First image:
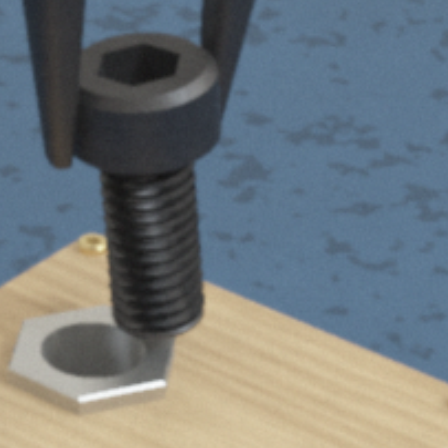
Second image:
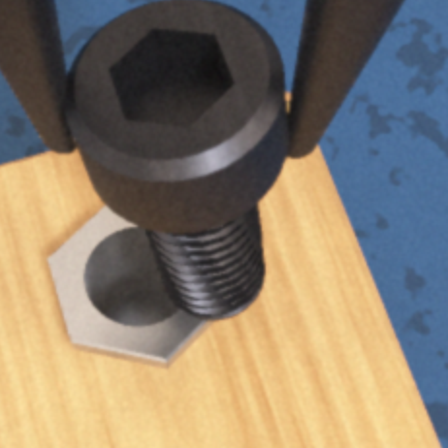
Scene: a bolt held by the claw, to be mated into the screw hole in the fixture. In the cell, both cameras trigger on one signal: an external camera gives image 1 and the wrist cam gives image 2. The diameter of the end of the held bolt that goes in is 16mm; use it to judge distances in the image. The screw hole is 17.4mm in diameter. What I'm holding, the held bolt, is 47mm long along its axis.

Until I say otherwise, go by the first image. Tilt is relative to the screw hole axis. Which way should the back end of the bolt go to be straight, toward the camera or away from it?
Away from the camera, by 2°.
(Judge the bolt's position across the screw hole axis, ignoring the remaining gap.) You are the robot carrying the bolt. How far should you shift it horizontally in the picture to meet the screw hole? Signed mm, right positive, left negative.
-11 mm
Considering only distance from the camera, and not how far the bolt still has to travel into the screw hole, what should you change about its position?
Move it closer to the camera
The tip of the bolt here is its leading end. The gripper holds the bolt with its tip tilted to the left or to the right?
The tip is tilted to the right.
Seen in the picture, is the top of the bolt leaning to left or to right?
left
